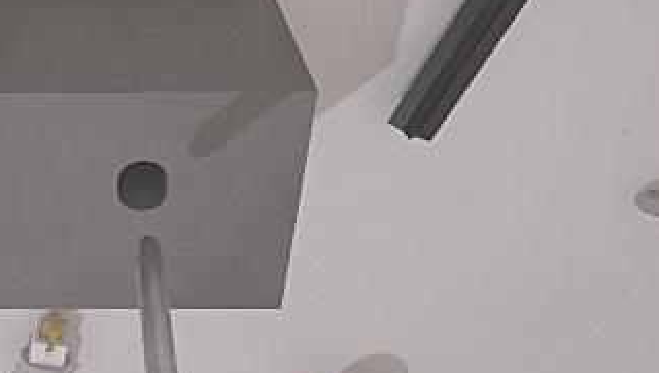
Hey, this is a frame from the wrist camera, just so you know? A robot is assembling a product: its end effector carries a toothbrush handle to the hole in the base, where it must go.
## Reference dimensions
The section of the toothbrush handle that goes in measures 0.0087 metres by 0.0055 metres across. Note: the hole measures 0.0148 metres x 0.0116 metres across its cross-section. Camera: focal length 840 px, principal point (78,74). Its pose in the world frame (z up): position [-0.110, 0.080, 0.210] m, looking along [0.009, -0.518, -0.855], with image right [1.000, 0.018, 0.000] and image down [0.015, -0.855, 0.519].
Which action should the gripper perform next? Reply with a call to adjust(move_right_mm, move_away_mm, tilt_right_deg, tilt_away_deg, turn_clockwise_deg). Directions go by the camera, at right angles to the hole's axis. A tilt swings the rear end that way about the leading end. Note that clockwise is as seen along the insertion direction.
adjust(0.2, -2.1, 0, 0, 0)
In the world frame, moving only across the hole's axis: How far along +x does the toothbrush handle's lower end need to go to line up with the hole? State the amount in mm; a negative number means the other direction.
-0.1
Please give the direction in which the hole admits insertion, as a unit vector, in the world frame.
[0.00, 0.00, -1.00]
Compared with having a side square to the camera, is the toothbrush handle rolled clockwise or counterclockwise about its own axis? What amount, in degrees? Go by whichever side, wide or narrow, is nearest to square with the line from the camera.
7° clockwise
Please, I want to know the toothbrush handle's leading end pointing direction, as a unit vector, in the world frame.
[0.00, 0.00, -1.00]
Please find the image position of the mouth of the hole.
(142,186)
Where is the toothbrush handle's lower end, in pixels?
(147,244)
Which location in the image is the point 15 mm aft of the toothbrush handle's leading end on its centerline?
(153,296)
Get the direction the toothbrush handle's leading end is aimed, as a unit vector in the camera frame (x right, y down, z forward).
[0.00, -0.52, 0.85]
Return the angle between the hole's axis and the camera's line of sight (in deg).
39
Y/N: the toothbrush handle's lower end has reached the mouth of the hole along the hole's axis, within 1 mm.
No
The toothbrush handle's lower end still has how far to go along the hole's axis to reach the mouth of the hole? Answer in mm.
17.2 mm
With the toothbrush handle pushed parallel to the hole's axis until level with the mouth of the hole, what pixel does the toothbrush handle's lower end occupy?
(142,193)
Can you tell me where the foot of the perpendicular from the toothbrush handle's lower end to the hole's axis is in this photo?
(148,237)
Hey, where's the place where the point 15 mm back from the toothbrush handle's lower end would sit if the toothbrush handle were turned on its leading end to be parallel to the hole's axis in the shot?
(153,296)
